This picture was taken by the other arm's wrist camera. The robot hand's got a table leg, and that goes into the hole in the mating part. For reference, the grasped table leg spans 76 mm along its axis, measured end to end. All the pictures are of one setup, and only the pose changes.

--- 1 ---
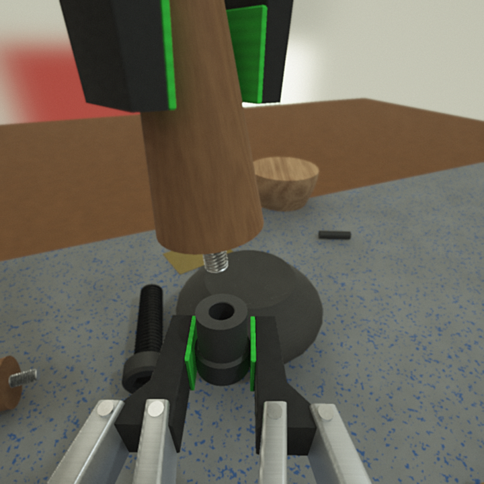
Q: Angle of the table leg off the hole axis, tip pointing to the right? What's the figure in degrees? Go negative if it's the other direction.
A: 5
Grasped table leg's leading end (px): (216, 266)
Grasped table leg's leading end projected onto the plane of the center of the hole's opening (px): (218, 309)
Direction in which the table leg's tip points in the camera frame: [0.09, 0.86, 0.51]

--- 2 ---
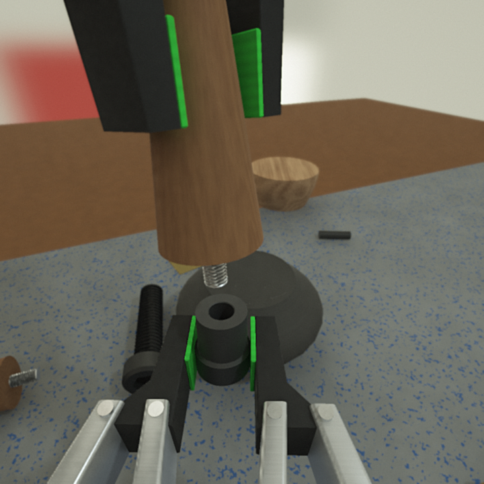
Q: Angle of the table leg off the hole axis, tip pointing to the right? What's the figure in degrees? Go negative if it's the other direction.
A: 4
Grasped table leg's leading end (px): (216, 282)
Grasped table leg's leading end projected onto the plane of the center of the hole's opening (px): (217, 312)
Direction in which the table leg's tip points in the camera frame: [0.07, 0.90, 0.42]

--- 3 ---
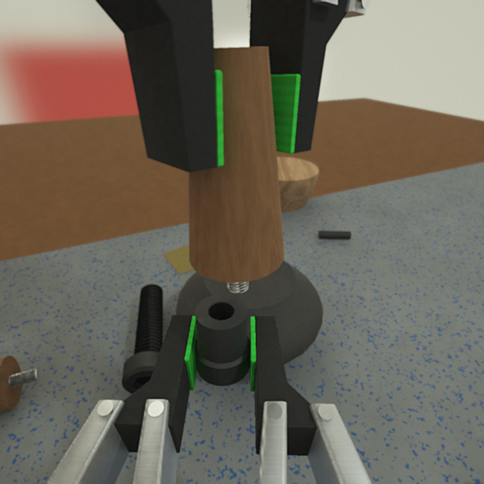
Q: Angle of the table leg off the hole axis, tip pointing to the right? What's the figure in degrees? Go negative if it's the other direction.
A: 2
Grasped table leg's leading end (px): (238, 287)
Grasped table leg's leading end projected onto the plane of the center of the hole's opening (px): (238, 297)
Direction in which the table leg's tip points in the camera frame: [0.03, 0.85, 0.52]

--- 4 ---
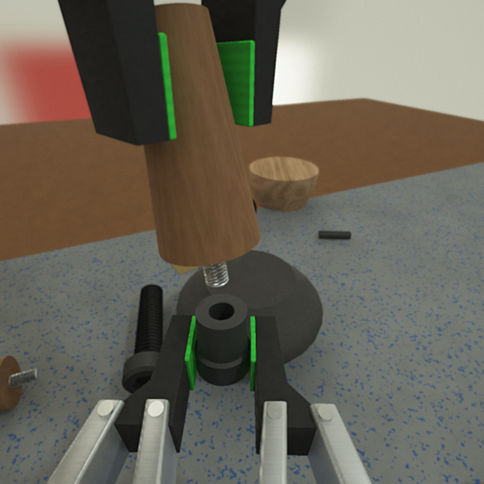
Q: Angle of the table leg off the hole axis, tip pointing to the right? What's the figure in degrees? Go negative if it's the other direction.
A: 7
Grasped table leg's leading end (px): (217, 281)
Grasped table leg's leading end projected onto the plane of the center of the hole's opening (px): (218, 308)
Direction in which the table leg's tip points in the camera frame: [0.13, 0.90, 0.42]

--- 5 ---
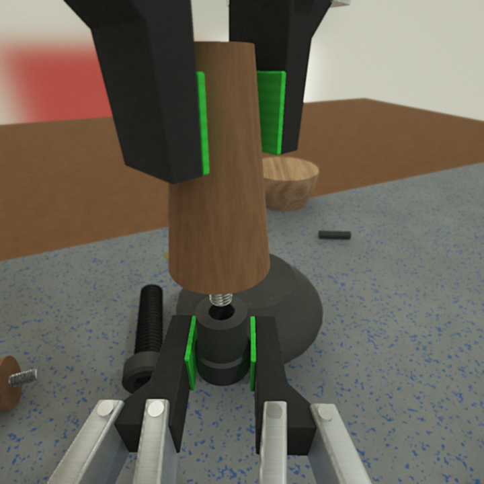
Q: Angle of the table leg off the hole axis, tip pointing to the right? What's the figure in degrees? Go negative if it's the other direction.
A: 0
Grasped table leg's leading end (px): (221, 299)
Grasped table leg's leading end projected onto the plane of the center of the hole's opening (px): (221, 310)
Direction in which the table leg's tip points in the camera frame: [0.00, 0.87, 0.50]

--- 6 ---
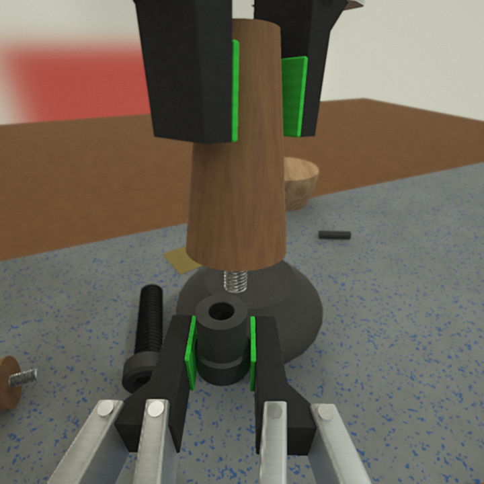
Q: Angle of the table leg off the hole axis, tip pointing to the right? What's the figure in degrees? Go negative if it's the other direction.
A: -2
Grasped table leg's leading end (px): (235, 287)
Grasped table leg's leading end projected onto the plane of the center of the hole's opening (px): (235, 308)
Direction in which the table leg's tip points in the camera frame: [-0.02, 0.92, 0.40]
